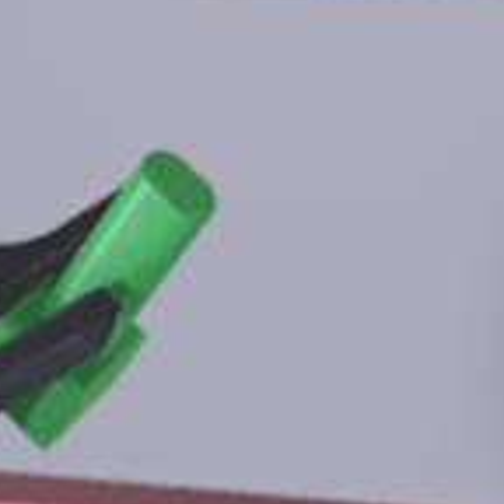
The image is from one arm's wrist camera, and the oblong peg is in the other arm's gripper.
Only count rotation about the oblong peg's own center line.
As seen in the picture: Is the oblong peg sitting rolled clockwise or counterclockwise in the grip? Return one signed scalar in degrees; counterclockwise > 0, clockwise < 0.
-24
